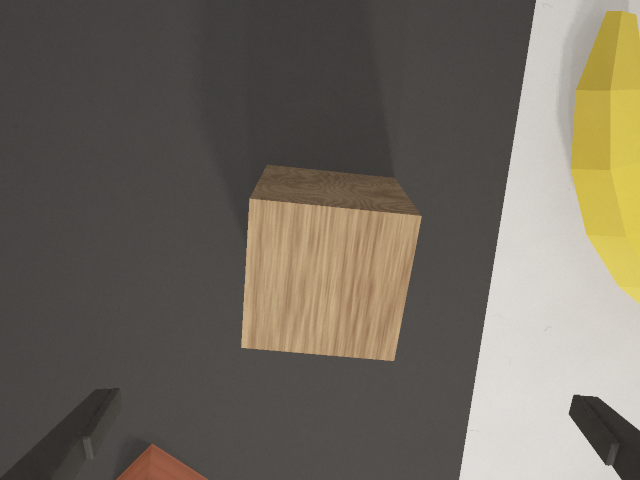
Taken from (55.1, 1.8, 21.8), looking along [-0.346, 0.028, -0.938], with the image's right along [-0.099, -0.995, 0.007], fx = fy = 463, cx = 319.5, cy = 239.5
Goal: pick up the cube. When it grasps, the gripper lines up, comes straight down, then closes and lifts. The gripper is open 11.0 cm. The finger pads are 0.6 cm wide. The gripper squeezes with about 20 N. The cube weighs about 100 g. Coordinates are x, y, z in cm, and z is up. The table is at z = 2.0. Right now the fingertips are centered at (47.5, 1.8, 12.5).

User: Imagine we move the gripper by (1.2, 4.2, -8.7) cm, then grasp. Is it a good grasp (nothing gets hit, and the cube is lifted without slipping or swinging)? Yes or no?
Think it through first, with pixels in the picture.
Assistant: Open fingertips: (98, 242) and (363, 247)
Their height above the table: 1.8 cm
Way in: a finger hits the cube at (378, 280).
Answer: No

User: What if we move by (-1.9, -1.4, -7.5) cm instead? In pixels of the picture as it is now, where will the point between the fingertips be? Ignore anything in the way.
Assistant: (374, 311)

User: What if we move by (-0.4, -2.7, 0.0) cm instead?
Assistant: (456, 405)

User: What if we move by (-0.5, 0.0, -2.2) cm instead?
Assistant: (344, 364)

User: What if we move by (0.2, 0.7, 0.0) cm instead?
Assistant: (317, 395)

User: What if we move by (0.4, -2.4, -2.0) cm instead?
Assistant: (428, 332)

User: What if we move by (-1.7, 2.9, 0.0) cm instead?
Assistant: (242, 461)
